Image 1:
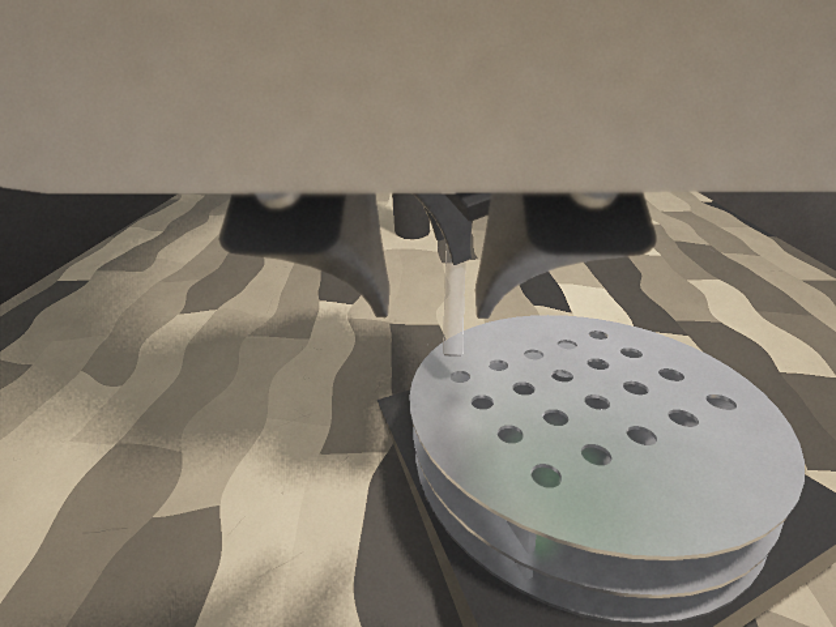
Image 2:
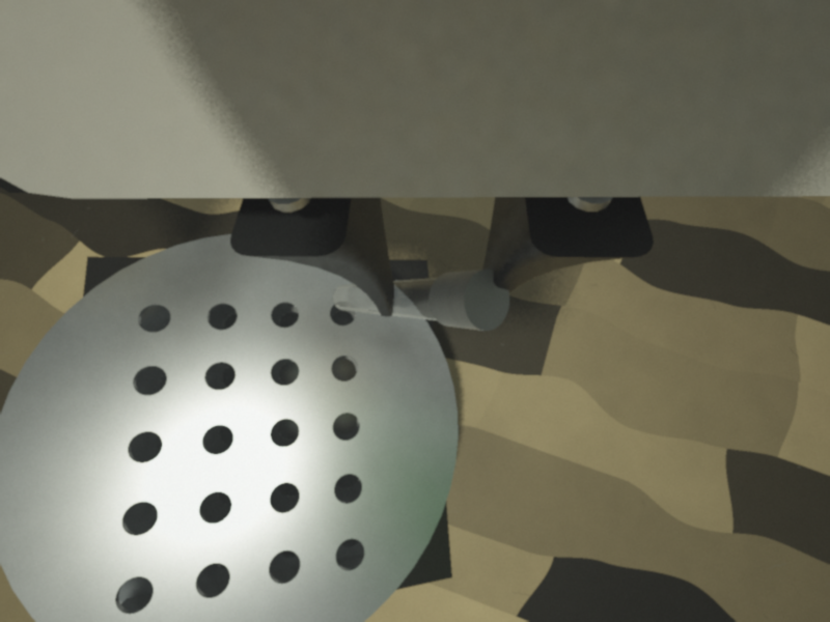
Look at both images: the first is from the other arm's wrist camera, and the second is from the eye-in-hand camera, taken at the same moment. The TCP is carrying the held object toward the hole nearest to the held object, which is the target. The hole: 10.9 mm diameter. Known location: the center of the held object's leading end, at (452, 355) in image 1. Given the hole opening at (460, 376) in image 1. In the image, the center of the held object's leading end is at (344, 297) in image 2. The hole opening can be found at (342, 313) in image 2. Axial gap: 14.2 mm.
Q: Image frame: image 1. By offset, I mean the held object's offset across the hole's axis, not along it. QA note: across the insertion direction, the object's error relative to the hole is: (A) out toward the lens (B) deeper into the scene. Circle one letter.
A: A
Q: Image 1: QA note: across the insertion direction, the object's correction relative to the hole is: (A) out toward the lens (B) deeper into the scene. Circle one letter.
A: B
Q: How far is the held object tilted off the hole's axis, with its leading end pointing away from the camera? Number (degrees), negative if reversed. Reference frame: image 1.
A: -24
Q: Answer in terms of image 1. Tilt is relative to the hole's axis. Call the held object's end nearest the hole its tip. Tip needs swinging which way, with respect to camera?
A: Away from the camera.
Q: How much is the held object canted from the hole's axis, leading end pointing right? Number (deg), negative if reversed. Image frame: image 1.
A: -4
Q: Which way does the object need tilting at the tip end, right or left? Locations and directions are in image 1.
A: Right
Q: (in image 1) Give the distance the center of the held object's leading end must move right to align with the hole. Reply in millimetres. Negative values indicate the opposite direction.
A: 3.5
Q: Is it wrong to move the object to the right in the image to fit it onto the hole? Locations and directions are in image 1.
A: No
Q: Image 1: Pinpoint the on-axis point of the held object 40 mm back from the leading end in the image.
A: (455, 277)
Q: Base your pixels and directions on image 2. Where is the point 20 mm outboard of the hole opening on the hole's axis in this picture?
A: (343, 303)
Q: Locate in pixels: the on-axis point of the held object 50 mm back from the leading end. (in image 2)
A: (410, 298)
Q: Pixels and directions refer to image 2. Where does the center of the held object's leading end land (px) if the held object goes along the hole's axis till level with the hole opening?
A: (344, 305)
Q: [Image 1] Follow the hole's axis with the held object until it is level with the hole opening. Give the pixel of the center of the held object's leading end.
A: (453, 377)
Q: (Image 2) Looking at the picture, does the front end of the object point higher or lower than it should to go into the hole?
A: higher
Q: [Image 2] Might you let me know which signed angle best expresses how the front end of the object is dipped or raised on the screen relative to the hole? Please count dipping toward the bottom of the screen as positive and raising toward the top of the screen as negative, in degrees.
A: -12°
